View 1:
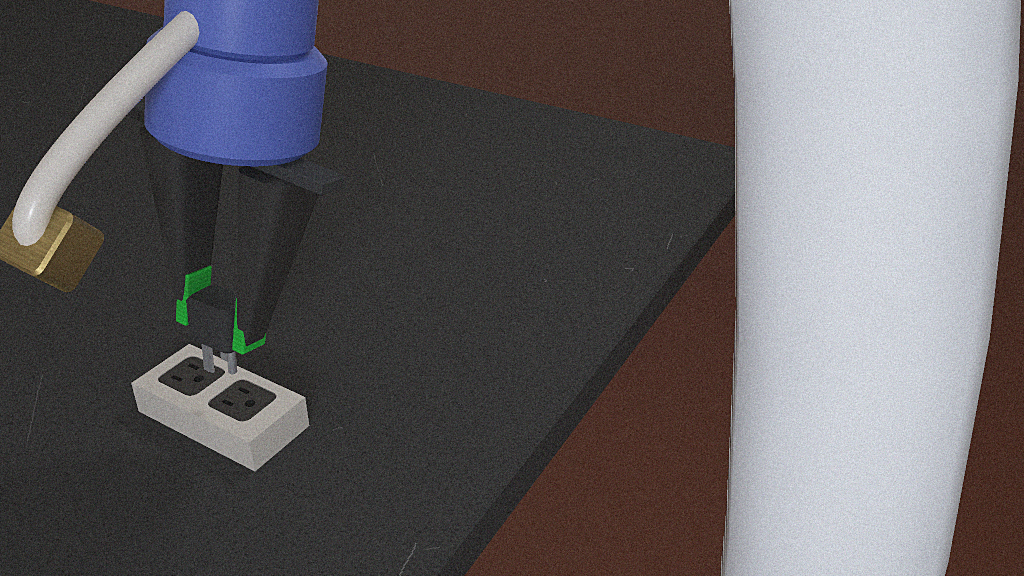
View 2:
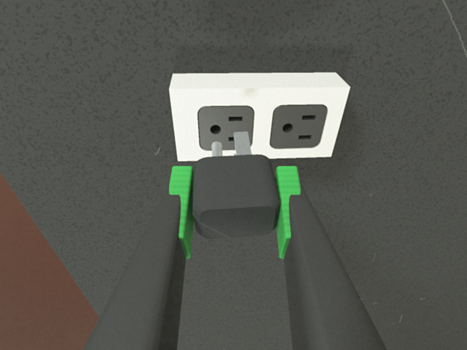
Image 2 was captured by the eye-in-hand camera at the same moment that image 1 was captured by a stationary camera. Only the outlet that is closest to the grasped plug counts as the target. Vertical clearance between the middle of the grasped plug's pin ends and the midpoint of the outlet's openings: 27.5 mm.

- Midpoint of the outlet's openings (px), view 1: (242, 399)
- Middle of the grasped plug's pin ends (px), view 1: (224, 369)
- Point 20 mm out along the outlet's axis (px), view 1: (237, 372)
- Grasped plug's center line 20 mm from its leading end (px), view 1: (222, 337)
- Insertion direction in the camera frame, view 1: [0.00, 0.83, 0.56]
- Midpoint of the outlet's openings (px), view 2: (226, 129)
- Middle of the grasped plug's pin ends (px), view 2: (229, 144)
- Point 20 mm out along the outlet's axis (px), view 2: (228, 149)
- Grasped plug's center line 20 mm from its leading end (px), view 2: (232, 174)
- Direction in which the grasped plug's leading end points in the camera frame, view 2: [-0.08, -0.70, 0.71]
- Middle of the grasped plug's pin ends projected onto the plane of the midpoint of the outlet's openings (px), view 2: (226, 116)
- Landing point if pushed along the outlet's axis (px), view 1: (232, 407)
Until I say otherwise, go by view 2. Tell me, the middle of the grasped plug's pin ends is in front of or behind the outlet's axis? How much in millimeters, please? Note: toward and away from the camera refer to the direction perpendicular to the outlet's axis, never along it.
8 mm in front
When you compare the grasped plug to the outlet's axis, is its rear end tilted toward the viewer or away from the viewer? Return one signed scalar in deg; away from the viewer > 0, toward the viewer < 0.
6
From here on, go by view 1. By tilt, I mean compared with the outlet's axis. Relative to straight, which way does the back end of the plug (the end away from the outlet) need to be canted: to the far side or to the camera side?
Camera side
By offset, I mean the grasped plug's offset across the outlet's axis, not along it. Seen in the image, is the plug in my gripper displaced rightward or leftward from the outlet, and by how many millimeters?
Leftward, 6 mm
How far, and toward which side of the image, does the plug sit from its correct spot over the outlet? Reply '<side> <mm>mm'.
left 6mm
